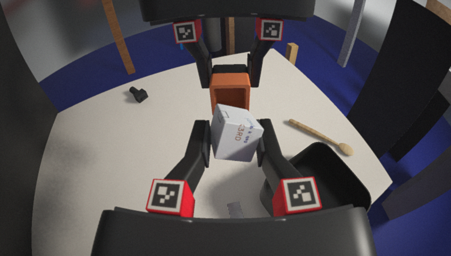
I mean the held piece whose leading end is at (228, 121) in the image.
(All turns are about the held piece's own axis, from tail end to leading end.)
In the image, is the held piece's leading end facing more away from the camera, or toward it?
away
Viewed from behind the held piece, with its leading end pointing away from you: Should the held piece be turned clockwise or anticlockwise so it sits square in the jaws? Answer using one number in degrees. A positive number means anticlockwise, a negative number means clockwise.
17.4
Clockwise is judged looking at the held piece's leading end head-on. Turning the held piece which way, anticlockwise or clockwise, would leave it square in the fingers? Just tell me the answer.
clockwise
